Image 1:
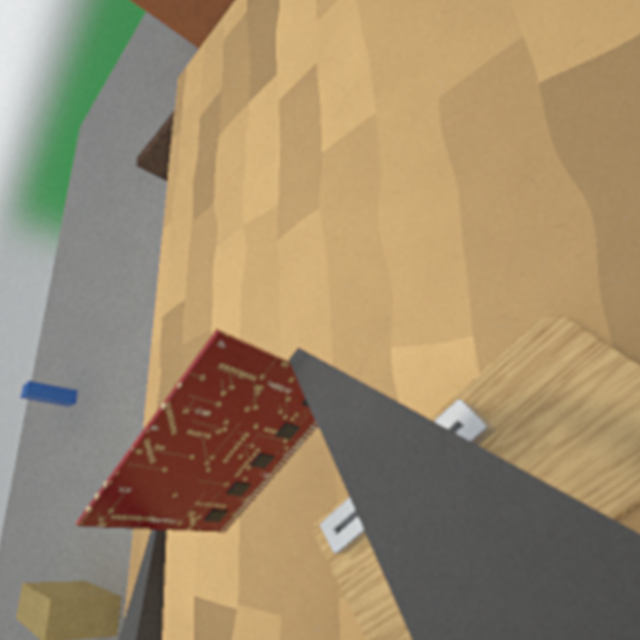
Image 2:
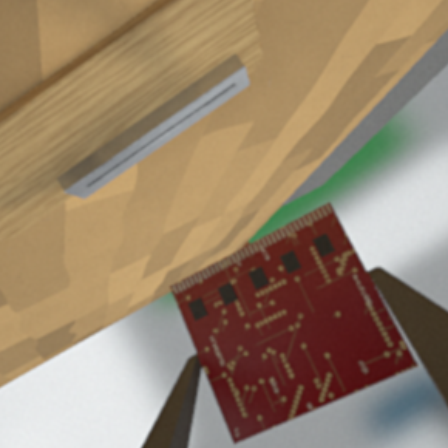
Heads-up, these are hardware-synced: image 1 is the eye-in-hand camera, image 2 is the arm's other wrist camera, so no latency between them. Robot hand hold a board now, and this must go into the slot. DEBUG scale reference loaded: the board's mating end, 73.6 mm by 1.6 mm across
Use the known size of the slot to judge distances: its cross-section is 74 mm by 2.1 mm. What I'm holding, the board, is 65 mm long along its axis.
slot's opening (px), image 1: (392, 482)
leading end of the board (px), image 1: (283, 464)
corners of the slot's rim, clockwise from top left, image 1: (335, 528), (455, 423), (459, 427), (337, 532)
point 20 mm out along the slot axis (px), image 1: (361, 478)
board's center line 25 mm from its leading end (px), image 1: (237, 455)
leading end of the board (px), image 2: (246, 246)
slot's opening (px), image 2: (160, 136)
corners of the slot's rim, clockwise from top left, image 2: (87, 185), (232, 85), (233, 87), (90, 187)
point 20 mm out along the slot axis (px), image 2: (186, 175)
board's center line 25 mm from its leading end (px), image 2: (273, 303)
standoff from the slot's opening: 56.4 mm
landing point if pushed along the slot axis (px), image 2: (173, 135)
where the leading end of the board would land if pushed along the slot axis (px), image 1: (378, 478)

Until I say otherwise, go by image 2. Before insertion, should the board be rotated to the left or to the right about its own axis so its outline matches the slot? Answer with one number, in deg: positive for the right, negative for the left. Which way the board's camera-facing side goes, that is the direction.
7.0

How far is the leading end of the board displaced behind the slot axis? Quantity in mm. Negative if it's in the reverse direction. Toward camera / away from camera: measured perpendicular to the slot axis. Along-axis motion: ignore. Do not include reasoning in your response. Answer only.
4.6

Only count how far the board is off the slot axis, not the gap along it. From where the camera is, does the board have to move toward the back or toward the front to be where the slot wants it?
front

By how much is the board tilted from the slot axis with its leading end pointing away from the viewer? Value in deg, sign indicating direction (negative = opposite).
3.8

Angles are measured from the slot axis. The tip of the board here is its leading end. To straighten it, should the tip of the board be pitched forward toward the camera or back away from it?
The tip should be pitched forward toward the camera.

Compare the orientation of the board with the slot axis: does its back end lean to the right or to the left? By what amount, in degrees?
8.1 deg left

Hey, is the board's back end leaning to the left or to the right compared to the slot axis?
left

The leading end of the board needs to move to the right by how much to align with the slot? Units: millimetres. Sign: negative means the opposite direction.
-4.8

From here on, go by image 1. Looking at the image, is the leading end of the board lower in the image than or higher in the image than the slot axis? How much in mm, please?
0.8 mm higher
